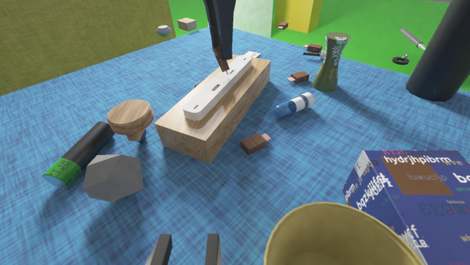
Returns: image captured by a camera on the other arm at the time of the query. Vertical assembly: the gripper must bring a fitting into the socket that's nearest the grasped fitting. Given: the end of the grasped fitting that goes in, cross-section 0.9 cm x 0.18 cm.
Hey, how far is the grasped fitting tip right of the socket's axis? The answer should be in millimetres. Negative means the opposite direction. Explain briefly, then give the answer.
Tip at [227, 72], socket at [231, 71]
Gap along the axis ≈ 4.8 mm
Pushed straight in, it lands at [227, 76]
Its miss has a component of 4.7 px left
Scale that way ≈ 0.85 px/mm
Offset = 4.7 / 0.85 = 5.5 mm
Final answer: -5.5

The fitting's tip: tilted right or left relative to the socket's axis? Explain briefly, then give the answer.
Tip at [227, 72]
30 mm back along its center line: [217, 50]
If it were straight, that would be at [225, 46]
The difference has a component of 7.6 px left
At about 0.96 px/mm, that's 7.6 / 0.96 = 7.9 mm
Its back end leans asin(7.9 / 30) = 15° that way, so its tip points right
Final answer: right

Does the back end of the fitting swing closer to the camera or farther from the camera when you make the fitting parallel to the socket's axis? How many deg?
farther, 14°

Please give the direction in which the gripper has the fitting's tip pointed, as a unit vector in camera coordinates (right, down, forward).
[0.30, 0.52, 0.80]
